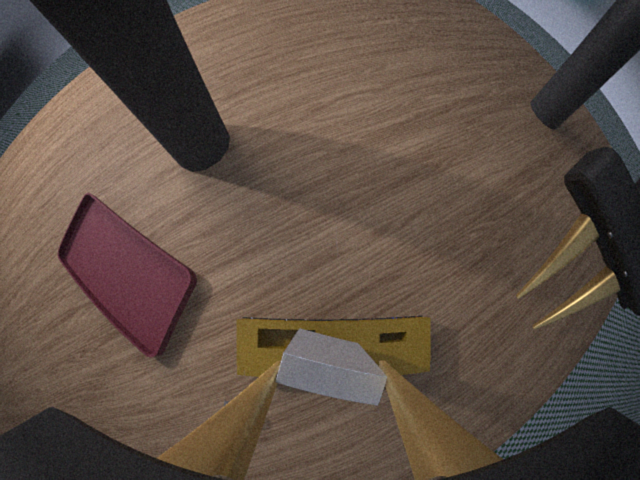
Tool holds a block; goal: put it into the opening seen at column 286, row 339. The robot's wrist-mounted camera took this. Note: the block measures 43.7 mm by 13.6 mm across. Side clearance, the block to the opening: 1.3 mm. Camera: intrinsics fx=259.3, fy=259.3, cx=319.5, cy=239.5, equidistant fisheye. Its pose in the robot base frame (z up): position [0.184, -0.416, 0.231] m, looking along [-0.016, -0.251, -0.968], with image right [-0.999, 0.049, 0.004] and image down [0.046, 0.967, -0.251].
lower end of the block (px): x=326, y=345
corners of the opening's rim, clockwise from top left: x=257, y=328, x=315, y=329, x=315, y=349, x=257, y=347
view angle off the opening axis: 10 degrees
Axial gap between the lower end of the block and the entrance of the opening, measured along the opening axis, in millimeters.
Can't tell exactly when looking along the axis: probably 8 to 30 mm. A side view would help.
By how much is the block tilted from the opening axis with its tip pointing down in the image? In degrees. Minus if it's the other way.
-2
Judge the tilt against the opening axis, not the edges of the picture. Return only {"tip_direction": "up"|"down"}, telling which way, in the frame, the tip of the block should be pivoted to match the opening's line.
{"tip_direction": "down"}
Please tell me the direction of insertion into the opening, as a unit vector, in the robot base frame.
[0.00, 0.00, -1.00]
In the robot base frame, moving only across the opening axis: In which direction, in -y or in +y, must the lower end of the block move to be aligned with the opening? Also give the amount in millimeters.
-y, 2.9 mm
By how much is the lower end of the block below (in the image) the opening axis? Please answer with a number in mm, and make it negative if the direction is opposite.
+1.4
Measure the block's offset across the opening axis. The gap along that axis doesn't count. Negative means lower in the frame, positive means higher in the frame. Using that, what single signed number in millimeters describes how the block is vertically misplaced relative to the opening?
-1.4 mm
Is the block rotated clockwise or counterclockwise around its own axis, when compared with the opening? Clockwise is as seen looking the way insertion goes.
clockwise
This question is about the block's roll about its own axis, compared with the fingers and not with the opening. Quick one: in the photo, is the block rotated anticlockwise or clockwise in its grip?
It's rotated clockwise in its grip.
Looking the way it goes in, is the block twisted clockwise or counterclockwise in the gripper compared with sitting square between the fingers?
It's twisted clockwise in the gripper.
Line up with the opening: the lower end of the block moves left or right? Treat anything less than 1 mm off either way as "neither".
left
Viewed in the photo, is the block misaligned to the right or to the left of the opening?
Right
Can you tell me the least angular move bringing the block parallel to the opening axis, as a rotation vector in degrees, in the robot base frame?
[2, 0, 0]
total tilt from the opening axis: 2 degrees
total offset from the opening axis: 31.2 mm
